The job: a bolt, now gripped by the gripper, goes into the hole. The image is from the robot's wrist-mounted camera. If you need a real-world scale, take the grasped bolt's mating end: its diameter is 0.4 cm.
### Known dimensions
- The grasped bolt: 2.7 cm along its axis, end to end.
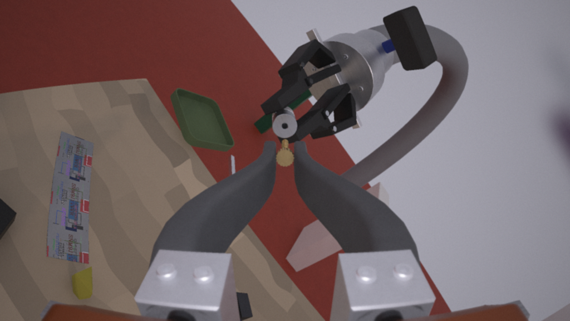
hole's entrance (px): (284, 126)
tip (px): (285, 142)
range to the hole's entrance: 22.3 cm
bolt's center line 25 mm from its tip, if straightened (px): (286, 155)
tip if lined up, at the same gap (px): (286, 140)
